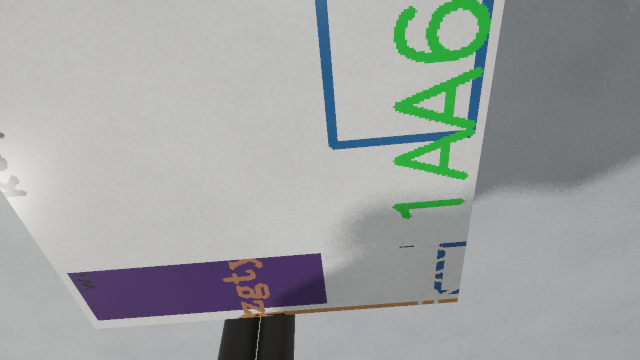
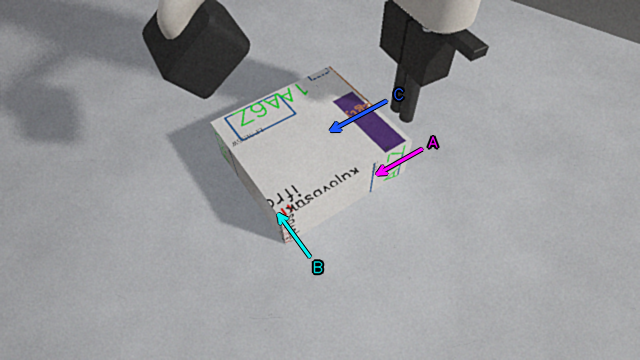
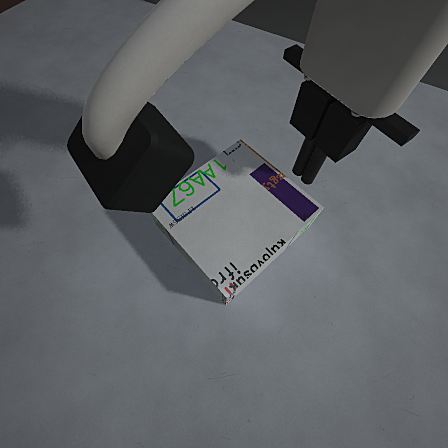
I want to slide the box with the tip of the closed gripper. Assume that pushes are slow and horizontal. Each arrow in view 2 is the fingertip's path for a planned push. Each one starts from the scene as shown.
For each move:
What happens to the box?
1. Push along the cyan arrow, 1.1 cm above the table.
It slides, and turns clockwise by about 15° (seen from above).
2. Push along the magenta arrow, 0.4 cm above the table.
It slides, and turns clockwise by about 15° (seen from above).
